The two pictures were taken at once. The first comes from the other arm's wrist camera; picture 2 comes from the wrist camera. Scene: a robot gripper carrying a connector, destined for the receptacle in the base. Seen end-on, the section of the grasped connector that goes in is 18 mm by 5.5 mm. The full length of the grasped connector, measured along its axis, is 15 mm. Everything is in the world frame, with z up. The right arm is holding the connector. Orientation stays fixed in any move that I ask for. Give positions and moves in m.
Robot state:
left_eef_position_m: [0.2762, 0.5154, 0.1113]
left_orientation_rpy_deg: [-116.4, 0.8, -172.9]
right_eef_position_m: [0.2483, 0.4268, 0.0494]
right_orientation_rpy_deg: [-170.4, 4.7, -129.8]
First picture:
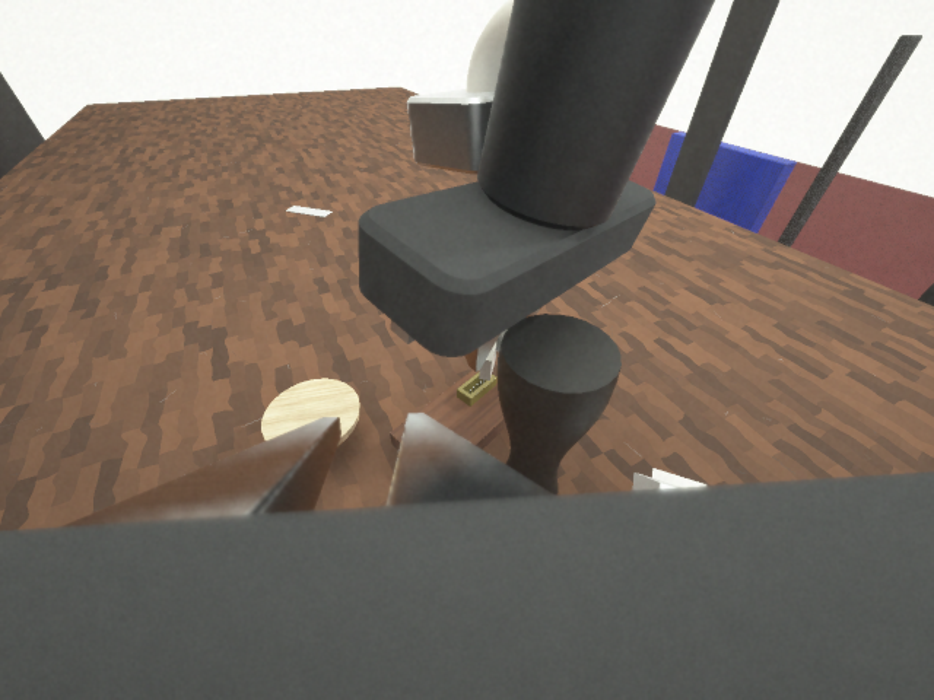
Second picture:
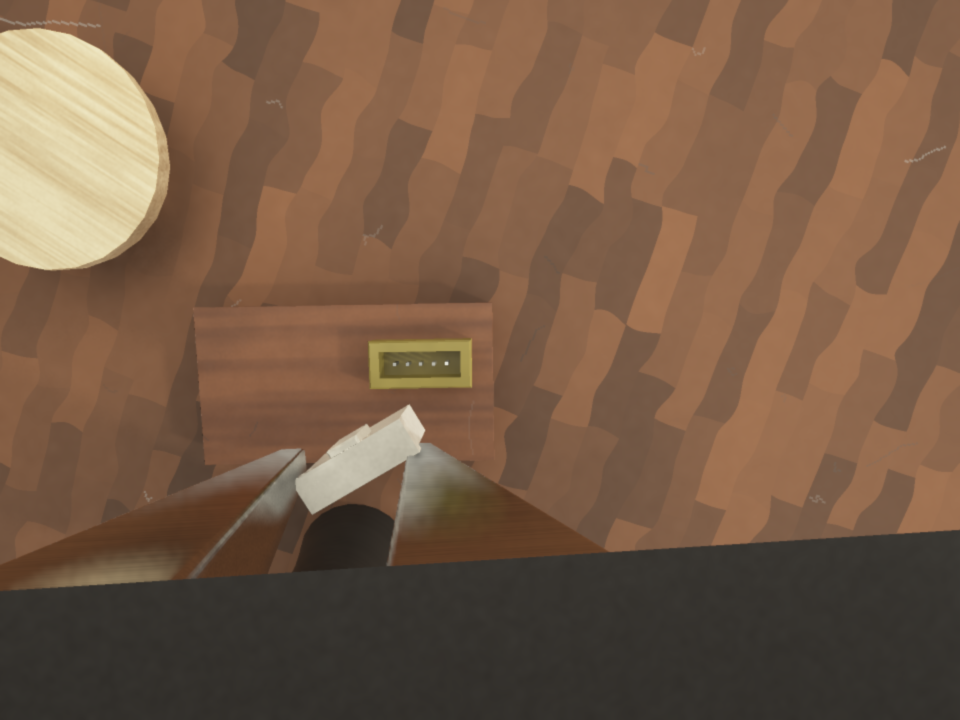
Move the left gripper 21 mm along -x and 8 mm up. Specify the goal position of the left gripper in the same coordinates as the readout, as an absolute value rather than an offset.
[0.2552, 0.5154, 0.1193]
